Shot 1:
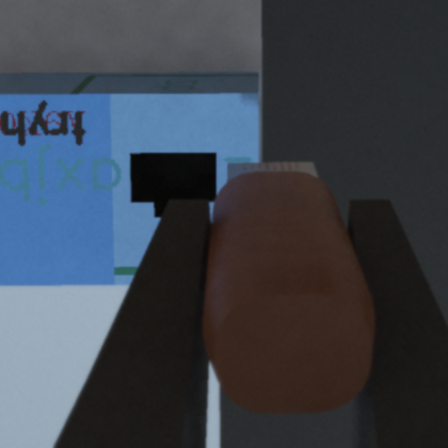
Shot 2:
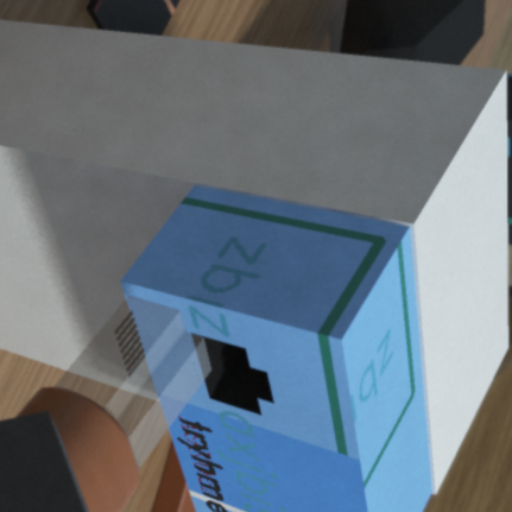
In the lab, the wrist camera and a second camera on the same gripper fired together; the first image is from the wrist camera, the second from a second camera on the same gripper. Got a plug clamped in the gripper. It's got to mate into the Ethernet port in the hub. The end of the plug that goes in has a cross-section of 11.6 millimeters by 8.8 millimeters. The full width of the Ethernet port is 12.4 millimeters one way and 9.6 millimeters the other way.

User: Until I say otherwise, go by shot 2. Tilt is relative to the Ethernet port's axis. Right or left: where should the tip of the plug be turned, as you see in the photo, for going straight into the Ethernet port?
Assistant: left
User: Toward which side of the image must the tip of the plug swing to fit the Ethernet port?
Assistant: Left
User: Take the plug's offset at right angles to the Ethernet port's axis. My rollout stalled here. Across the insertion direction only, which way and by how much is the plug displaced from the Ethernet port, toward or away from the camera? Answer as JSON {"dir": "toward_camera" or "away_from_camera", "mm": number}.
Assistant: {"dir": "toward_camera", "mm": 11.3}
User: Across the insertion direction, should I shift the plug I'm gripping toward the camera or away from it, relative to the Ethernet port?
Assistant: I should shift it away from the camera.
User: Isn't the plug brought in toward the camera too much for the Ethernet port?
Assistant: Yes
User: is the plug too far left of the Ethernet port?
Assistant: yes
